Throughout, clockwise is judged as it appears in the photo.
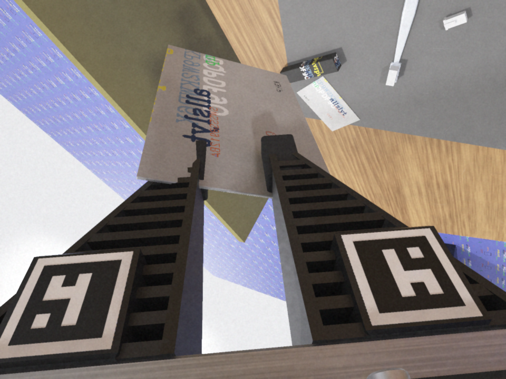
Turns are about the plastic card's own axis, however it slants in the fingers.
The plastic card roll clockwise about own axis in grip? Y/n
Yes
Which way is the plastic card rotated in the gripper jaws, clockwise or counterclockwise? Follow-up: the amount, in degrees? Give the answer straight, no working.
Clockwise, 19 deg
